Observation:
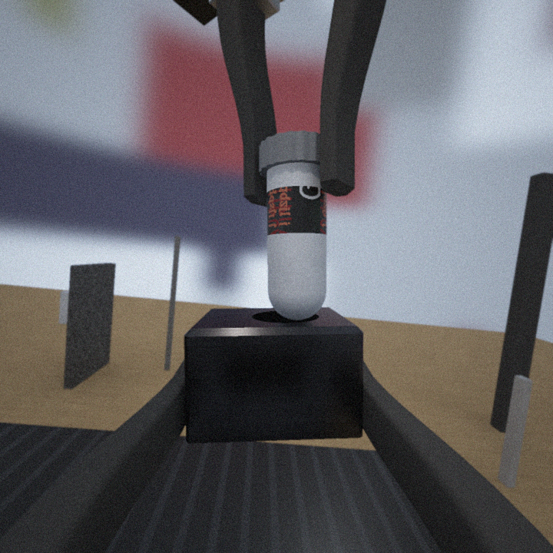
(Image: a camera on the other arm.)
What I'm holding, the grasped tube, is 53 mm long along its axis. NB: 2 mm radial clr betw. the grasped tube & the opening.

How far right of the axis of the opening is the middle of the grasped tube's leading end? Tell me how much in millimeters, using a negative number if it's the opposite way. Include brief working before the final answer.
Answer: Tip at [296, 318], opening at [285, 316]
Gap along the axis ≈ 0.1 mm
Pushed straight in, it lands at [296, 319]
Its miss has a component of 11.6 px right
Scale that way ≈ 3.11 px/mm
Offset = 11.6 / 3.11 = 3.7 mm
=> 3.7
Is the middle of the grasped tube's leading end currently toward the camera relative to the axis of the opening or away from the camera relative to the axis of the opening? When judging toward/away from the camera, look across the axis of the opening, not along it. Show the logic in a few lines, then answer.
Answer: Tip at [296, 318], opening at [285, 316]
Gap along the axis ≈ 0.1 mm
Pushed straight in, it lands at [296, 319]
Its miss has a component of 3.3 px toward the camera
Scale that way ≈ 0.6 px/mm
Offset = 3.3 / 0.6 = 5.5 mm
=> Toward
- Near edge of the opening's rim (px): [284, 323]
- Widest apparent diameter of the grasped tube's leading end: 12 px
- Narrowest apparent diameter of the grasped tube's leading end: 2 px
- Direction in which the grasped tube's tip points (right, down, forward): [0.01, 1.00, 0.04]
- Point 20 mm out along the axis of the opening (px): [285, 255]
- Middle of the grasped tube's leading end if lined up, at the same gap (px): [285, 315]
